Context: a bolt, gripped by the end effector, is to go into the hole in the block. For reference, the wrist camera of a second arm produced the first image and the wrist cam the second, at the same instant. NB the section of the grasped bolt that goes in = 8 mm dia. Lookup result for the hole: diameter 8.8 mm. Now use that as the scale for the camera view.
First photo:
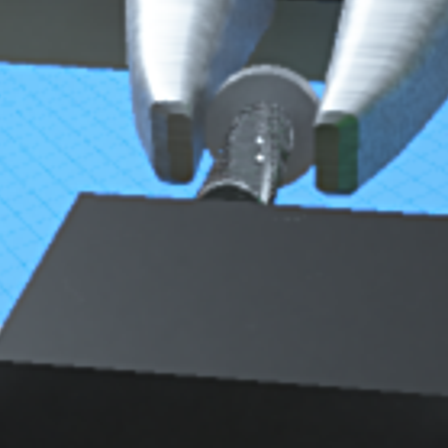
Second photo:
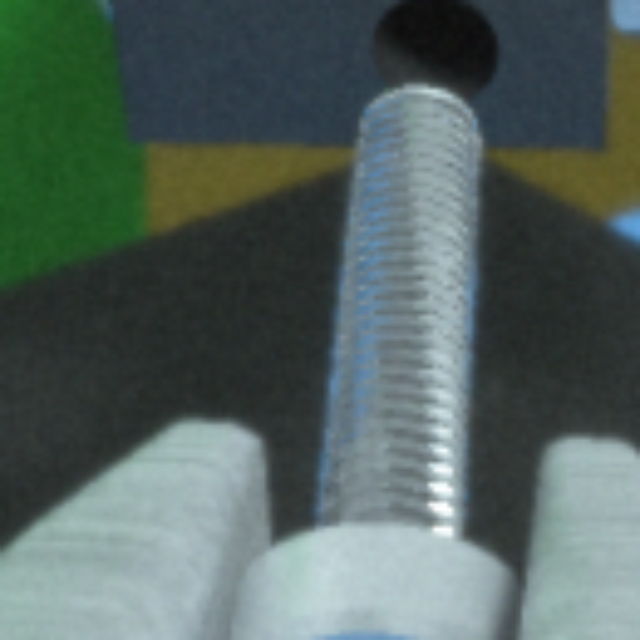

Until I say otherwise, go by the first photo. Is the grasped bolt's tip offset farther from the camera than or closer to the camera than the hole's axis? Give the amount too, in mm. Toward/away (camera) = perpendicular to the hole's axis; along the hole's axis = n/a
0 mm
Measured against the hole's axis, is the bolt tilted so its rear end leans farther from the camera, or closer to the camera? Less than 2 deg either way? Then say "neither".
Farther
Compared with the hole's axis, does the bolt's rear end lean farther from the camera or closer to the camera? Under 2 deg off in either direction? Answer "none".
Farther
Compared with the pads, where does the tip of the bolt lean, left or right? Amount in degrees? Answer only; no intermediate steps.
4 deg right
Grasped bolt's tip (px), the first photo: x=228, y=219
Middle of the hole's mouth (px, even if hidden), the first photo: x=209, y=274
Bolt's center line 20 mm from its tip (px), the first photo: x=249, y=167
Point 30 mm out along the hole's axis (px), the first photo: x=256, y=139
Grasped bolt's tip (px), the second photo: x=419, y=129
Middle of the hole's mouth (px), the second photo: x=435, y=51
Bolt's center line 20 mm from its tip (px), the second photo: x=402, y=361
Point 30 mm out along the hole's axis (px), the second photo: x=384, y=305
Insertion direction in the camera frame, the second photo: [0.09, -0.54, 0.84]
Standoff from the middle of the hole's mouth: 11 mm
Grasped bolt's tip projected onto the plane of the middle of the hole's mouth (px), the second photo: x=435, y=49
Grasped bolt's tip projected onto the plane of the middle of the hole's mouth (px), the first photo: x=209, y=273
